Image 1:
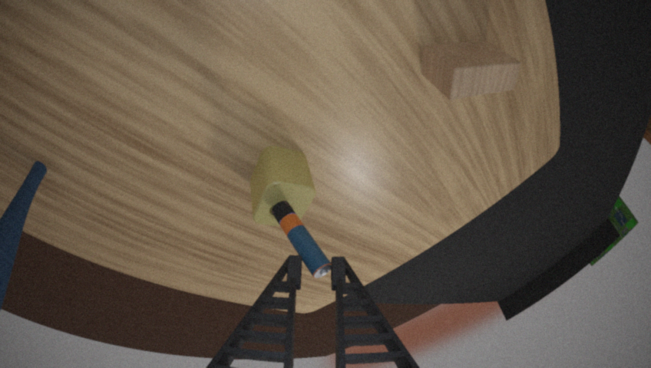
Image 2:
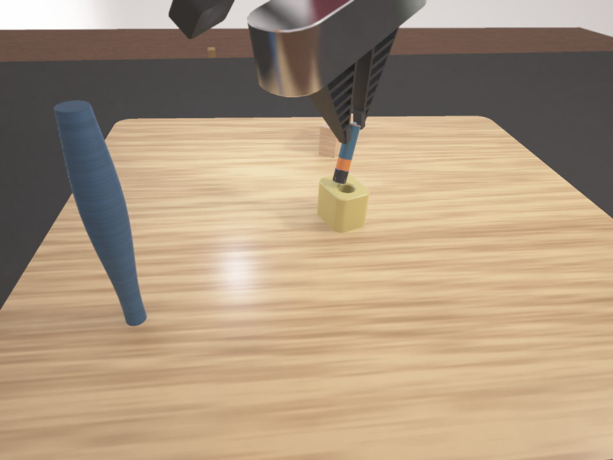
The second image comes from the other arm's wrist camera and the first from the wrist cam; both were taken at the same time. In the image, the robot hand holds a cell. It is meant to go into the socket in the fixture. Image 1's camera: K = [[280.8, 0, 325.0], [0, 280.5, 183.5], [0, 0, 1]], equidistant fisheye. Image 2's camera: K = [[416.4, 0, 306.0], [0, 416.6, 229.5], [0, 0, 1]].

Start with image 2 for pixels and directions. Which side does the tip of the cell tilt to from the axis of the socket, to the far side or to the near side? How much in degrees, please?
Near side, 17°
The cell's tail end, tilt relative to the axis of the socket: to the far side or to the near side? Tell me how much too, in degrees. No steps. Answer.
Far side, 17°
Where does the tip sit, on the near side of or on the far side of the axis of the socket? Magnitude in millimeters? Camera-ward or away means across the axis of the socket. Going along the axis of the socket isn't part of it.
Far side, 3.3 mm
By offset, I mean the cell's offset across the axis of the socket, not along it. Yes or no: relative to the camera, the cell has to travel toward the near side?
Yes
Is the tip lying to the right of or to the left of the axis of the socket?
Left
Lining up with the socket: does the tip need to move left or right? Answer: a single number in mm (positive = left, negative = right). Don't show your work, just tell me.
-6.1
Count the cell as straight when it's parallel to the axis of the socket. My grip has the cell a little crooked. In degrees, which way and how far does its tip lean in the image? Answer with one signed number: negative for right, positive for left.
8°
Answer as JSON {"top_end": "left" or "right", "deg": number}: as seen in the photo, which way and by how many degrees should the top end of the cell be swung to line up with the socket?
{"top_end": "left", "deg": 8}
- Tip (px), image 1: [280, 207]
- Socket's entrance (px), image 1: [280, 211]
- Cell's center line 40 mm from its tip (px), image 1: [318, 264]
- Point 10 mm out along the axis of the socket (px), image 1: [283, 225]
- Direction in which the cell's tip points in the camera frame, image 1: [-0.53, -0.62, 0.58]
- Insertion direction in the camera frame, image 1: [-0.23, -0.71, 0.66]
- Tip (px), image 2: [339, 181]
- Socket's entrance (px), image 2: [346, 187]
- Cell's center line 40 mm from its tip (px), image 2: [352, 129]
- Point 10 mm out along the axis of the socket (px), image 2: [347, 176]
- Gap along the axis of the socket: 2.7 mm
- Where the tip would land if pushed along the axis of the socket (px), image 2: [338, 184]
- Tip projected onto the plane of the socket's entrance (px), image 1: [279, 203]
